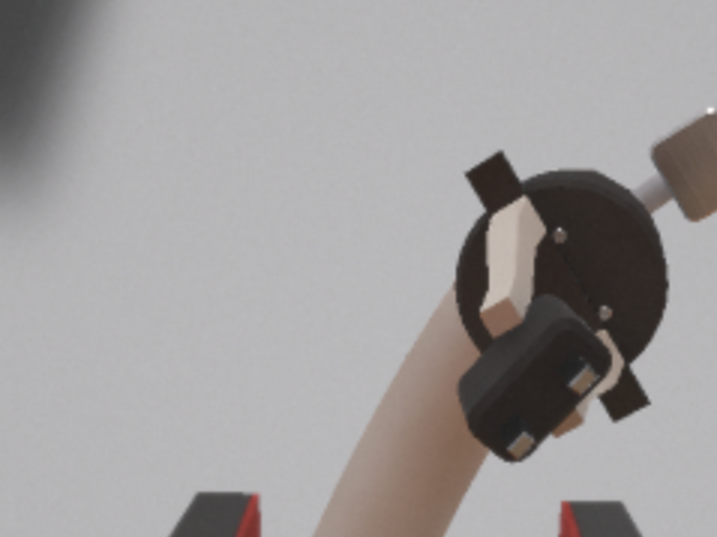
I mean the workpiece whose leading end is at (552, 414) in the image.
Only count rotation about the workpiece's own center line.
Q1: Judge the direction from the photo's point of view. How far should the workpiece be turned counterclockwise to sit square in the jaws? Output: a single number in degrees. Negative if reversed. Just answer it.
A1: -16
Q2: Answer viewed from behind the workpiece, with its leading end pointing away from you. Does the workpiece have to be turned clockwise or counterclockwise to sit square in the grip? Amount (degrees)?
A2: counterclockwise, 16°
